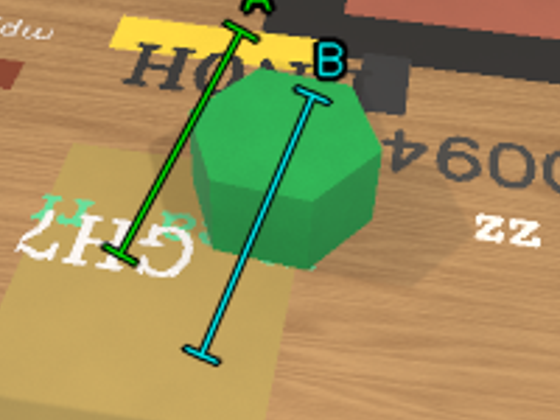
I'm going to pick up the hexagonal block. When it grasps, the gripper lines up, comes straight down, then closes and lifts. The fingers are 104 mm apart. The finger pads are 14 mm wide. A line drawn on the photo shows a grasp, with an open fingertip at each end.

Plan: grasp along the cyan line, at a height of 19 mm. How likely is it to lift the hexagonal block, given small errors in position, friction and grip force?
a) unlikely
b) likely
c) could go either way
b
